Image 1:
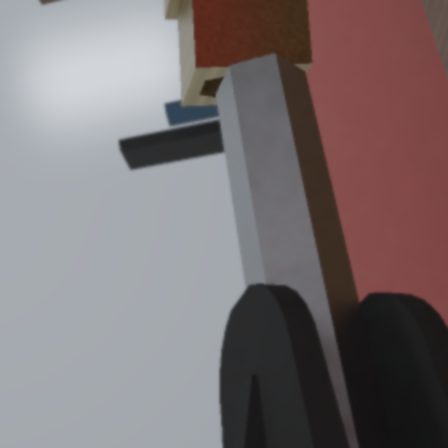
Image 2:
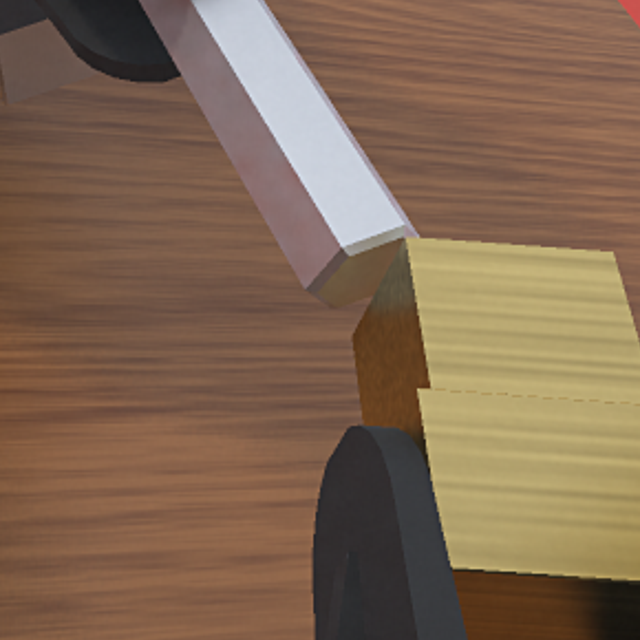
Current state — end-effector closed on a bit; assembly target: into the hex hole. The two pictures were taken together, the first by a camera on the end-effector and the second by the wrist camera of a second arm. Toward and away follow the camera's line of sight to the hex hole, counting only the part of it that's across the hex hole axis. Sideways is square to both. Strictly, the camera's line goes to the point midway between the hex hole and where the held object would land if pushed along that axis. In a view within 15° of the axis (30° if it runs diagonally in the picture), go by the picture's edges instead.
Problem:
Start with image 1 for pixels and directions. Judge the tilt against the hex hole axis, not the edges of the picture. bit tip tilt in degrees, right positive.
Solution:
-5
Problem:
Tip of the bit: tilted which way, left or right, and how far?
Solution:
5° to the left
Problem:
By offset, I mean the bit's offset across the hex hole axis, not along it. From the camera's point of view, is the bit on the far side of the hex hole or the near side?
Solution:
The near side
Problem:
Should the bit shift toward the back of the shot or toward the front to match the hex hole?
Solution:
Toward the back
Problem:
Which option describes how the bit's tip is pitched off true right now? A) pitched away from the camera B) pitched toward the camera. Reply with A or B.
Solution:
A
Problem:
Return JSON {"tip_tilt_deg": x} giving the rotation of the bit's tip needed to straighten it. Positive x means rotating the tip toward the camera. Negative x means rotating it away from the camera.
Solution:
{"tip_tilt_deg": 21}
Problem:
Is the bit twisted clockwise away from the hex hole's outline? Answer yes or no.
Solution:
Yes
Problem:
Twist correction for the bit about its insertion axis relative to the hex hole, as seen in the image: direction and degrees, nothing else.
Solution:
counterclockwise 10°
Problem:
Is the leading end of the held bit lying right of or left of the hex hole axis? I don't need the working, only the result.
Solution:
right
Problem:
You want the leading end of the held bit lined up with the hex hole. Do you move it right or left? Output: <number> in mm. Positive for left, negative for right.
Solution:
2
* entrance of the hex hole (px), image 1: [242, 86]
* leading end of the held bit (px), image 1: [259, 79]
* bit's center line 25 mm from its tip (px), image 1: [297, 277]
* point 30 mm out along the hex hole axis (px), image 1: [258, 338]
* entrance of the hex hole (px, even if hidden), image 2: [474, 296]
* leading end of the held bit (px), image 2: [369, 273]
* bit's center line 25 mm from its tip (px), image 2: [226, 42]
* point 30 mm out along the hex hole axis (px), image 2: [416, 8]
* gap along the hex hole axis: 2 mm
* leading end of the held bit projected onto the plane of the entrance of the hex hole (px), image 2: [372, 292]
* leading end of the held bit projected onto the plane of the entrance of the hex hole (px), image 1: [258, 65]
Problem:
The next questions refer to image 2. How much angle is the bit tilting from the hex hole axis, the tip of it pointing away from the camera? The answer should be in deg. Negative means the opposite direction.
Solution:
9
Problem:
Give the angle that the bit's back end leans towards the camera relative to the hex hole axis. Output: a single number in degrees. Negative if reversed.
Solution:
9
